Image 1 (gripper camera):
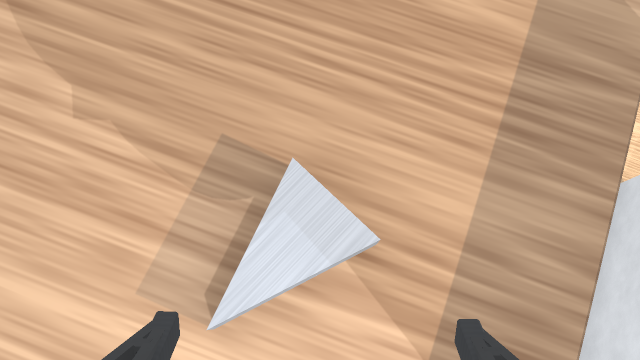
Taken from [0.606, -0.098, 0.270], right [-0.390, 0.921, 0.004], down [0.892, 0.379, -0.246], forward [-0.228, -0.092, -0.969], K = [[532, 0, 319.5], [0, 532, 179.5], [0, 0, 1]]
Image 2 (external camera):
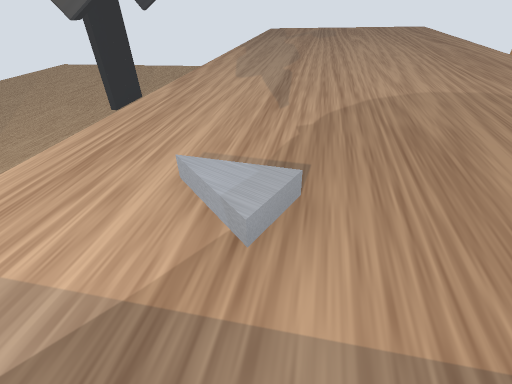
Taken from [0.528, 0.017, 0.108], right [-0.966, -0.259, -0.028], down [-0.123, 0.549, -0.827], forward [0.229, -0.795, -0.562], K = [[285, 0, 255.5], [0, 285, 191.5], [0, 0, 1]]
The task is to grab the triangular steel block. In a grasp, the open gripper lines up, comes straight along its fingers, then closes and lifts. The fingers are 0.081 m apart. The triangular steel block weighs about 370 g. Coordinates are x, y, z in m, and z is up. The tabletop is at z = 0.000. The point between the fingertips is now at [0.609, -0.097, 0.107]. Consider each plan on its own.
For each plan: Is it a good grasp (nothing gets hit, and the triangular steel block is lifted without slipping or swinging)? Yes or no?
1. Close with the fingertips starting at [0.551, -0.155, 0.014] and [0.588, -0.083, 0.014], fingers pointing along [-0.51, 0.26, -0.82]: Yes
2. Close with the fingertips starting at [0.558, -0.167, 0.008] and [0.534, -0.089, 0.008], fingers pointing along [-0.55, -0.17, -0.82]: No
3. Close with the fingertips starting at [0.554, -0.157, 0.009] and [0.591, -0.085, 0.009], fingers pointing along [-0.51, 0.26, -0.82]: Yes
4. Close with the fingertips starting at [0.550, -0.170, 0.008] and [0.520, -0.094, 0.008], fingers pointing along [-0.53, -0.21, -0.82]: No
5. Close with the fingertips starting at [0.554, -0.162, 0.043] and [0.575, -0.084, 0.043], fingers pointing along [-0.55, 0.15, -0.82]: No
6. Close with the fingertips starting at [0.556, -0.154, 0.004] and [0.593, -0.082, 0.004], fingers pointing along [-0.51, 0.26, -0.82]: Yes
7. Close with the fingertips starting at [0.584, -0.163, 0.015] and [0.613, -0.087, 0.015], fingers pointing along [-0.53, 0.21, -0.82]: Yes
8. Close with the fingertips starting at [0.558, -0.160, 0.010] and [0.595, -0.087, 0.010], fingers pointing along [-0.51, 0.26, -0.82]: Yes
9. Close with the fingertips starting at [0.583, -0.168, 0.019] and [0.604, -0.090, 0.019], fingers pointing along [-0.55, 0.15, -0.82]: No
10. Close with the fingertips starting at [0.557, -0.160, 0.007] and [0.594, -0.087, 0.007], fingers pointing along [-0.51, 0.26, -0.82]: Yes
